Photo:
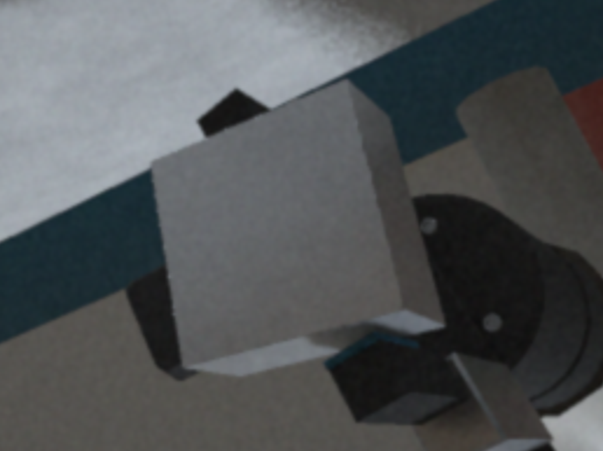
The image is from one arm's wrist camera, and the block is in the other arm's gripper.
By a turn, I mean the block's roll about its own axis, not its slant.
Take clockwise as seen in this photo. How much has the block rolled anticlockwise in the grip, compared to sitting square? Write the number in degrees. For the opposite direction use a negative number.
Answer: -16.6
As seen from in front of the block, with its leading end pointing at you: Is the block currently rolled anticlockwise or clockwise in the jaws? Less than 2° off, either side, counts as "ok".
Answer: clockwise
